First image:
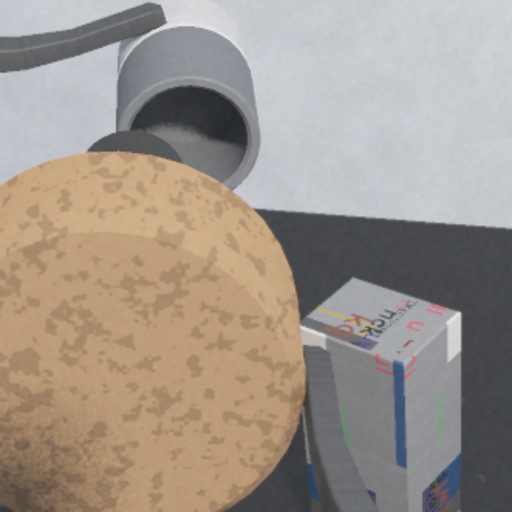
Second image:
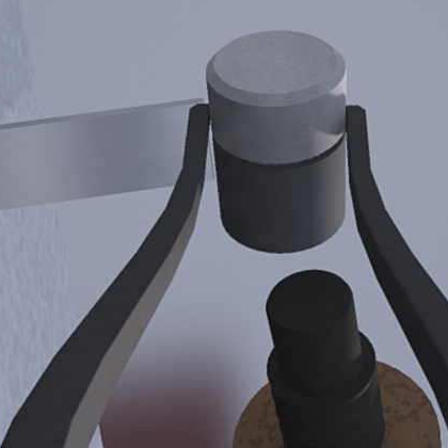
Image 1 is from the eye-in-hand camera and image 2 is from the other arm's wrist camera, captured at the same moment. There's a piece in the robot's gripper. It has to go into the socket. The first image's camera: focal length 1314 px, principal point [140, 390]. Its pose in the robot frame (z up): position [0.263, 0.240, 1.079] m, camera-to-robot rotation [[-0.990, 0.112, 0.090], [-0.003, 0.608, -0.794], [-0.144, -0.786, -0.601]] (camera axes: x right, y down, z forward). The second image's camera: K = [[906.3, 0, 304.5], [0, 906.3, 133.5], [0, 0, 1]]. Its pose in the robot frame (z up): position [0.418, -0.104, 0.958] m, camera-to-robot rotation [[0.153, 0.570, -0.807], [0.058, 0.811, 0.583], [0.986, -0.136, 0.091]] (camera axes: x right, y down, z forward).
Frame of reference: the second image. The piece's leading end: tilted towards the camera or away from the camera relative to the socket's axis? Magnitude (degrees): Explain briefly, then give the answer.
Leading end at [308, 299]
50 mm back along its center line: [336, 443]
If it were straight, that would be at [313, 442]
The difference has a component of 2.5 px towards the camera
At about 3.47 px/mm, that's 2.5 / 3.47 = 0.7 mm
Its rear end leans asin(0.7 / 50) = 1° that way, so its leading end points away from the camera
Answer: 1 degree away
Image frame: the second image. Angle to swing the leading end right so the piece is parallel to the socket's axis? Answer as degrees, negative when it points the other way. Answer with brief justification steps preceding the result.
Leading end at [308, 299]
50 mm back along its center line: [336, 443]
If it were straight, that would be at [313, 442]
The difference has a component of 22.6 px right
At about 4.05 px/mm, that's 22.6 / 4.05 = 5.6 mm
Its rear end leans asin(5.6 / 50) = 6° that way, so its leading end points left
Answer: +6
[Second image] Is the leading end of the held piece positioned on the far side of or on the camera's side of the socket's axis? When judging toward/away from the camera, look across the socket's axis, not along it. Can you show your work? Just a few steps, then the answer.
The second image: leading end at [308, 299], socket at [283, 212]
The first image: leading end at [132, 180], socket at [188, 143]
Let g be the gap along the axis, d the offset away from the second image's camera, and s the offset to the right in the second image
s ≈ 4.7 mm
In the second image it looks 19.0 mm out along the axis: 0.76 g - 0.65 d + 0.01 s = 19.0
In the first image it looks -10.0 mm across the axis (right is positive): 0.98 d - 0.18 s = -10.0
Solving: g = 16.9 mm, d = -9.3 mm
Answer: Camera's side
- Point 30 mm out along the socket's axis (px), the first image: [193, 232]
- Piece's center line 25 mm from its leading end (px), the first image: [124, 247]
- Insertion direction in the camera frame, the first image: [0.00, -0.63, 0.77]
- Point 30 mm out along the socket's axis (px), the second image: [288, 310]
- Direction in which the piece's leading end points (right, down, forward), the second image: [-0.14, -0.81, -0.57]
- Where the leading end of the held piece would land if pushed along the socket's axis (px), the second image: [306, 240]
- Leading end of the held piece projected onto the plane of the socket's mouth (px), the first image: [132, 133]
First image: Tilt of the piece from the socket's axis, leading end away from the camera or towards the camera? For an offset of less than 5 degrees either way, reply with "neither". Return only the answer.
Away
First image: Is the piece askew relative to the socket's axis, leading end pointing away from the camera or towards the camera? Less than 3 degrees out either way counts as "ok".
Away
